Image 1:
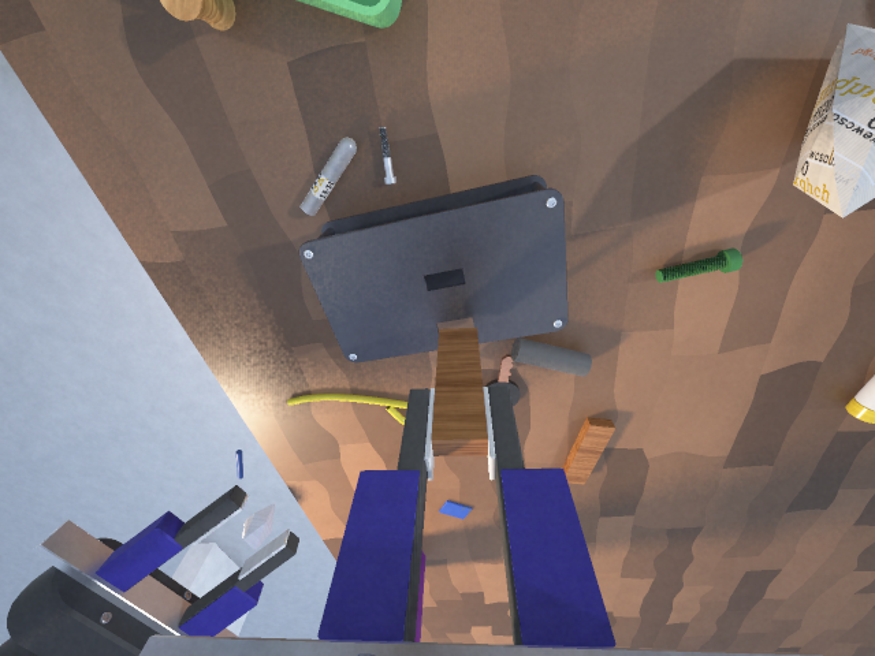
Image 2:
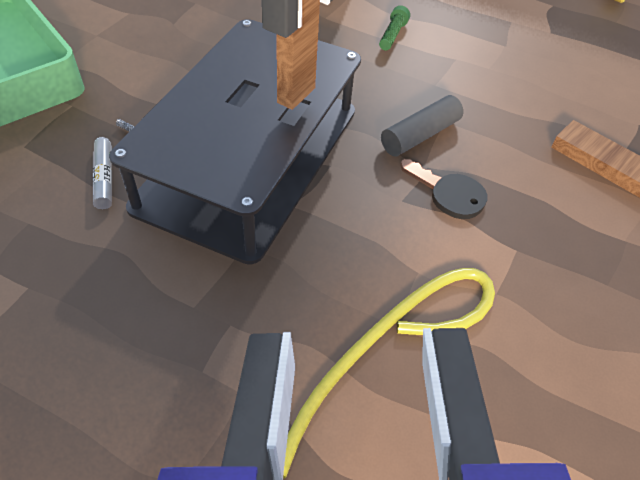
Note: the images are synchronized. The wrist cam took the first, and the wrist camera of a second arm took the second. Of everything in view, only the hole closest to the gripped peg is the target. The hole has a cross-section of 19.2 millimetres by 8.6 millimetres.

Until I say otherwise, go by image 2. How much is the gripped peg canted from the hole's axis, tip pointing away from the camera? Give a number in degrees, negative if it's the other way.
0
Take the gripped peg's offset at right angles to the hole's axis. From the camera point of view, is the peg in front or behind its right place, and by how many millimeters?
Behind, 1 mm
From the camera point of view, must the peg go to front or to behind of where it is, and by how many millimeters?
To front, 1 mm
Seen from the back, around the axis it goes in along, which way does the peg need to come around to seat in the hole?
Counterclockwise
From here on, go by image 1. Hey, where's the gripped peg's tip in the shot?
(458, 335)
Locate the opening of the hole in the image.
(455, 327)
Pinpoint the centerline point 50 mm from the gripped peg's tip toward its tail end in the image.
(459, 406)
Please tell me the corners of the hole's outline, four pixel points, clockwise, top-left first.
(436, 323), (472, 317), (475, 331), (439, 336)
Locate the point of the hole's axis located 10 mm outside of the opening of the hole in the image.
(455, 337)
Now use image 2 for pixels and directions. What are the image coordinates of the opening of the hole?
(294, 110)
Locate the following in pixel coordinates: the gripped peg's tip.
(296, 95)
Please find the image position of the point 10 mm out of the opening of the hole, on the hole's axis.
(295, 93)
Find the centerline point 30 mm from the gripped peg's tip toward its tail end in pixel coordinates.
(297, 37)
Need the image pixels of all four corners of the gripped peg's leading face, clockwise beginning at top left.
(277, 102), (300, 81), (315, 88), (292, 109)
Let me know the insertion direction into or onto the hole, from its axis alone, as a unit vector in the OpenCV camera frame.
[-0.05, 0.61, 0.79]
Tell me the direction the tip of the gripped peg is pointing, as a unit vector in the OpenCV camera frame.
[-0.05, 0.61, 0.79]
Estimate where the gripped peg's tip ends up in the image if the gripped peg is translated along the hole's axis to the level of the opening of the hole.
(296, 109)
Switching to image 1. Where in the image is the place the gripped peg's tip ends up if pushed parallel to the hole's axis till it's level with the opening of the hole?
(458, 326)
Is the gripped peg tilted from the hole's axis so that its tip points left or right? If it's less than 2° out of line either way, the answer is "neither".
neither
